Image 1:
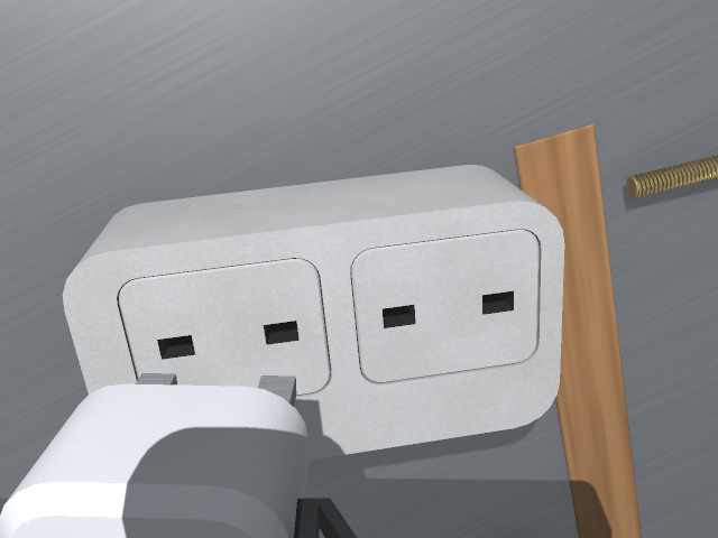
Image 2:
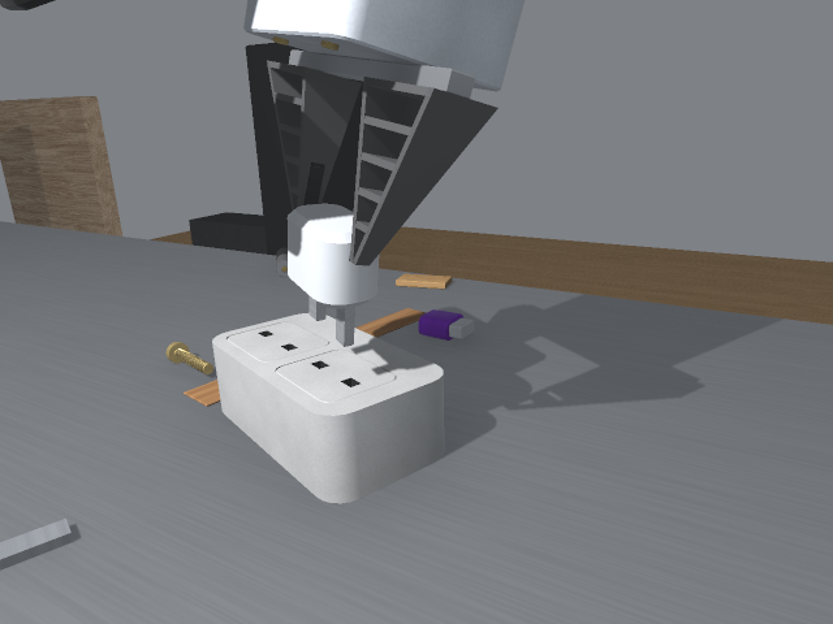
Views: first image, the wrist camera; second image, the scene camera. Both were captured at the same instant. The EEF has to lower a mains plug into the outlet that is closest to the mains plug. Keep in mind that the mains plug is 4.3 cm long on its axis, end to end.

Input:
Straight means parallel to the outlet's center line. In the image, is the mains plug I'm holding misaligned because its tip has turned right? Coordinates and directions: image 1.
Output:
Yes
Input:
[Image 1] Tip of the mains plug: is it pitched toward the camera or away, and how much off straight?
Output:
Toward, 3°
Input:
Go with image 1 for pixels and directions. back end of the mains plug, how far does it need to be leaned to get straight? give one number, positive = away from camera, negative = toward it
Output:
-3°
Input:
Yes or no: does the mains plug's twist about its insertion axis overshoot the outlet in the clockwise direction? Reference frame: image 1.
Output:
Yes
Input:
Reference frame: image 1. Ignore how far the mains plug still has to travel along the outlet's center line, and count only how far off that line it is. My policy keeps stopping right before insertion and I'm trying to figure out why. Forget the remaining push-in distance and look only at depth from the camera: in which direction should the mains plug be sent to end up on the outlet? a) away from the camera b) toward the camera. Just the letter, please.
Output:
a
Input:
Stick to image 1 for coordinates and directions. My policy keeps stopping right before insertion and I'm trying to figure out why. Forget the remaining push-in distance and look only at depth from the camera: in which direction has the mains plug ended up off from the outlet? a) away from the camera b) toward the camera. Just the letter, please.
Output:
b
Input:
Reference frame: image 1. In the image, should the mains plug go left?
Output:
No
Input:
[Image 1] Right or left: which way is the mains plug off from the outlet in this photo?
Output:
It's off to the left.
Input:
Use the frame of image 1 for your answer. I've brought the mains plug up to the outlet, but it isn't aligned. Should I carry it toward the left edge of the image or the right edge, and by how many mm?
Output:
The right edge, 0.8 mm
